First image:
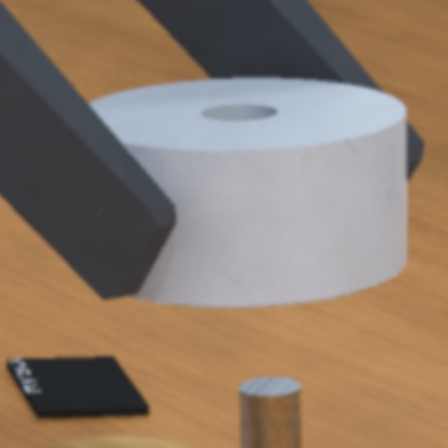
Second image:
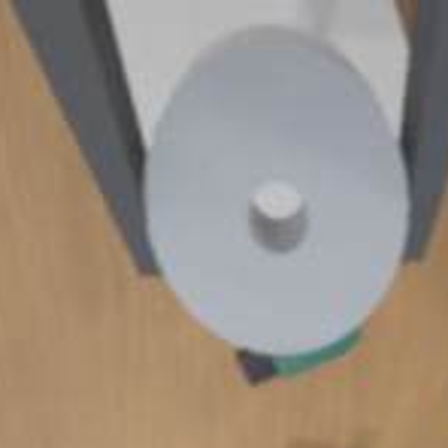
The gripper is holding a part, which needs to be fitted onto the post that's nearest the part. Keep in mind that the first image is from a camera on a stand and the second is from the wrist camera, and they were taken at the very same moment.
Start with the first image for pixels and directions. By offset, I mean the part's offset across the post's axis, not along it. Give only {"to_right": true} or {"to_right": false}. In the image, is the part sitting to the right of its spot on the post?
{"to_right": false}

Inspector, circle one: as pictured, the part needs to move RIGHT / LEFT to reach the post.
Right

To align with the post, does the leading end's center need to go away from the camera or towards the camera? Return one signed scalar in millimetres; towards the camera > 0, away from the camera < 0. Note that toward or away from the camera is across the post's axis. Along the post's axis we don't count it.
-3.1

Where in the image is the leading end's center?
x=243, y=262

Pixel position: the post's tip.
x=269, y=386

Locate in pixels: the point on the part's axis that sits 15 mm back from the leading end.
x=240, y=147

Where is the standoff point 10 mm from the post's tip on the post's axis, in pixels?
x=268, y=312

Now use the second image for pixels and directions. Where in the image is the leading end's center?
x=277, y=186

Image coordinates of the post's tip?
x=299, y=160

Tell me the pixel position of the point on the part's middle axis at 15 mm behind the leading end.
x=277, y=211

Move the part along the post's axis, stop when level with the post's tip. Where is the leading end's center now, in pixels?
x=277, y=161

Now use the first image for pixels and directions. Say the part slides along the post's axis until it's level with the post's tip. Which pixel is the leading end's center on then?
x=246, y=394

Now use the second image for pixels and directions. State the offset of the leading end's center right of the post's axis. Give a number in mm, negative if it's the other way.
-4.3

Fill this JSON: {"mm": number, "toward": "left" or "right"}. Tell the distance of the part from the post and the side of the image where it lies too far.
{"mm": 4.3, "toward": "left"}

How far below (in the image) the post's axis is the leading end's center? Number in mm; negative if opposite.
0.1
